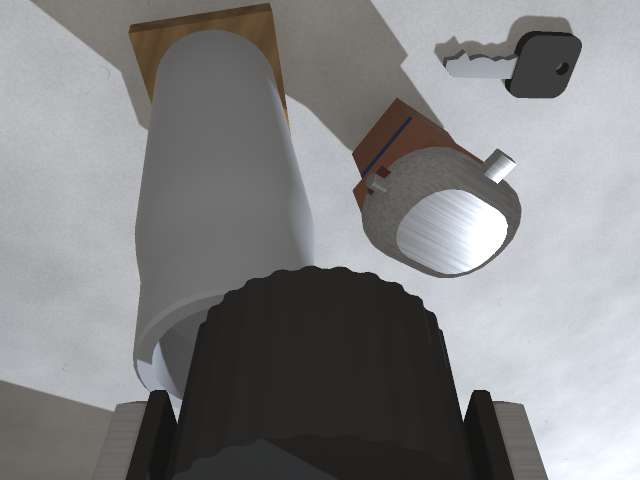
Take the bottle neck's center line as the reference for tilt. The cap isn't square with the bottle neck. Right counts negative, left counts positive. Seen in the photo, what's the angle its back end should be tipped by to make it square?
-10.0°

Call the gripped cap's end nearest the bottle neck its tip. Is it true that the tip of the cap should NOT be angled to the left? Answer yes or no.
no

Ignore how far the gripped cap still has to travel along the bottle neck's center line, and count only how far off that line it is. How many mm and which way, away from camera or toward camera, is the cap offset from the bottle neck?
1.7 mm toward the camera.

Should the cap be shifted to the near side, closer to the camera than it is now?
No

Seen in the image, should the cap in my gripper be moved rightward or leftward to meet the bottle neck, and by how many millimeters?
Leftward, 11.6 mm
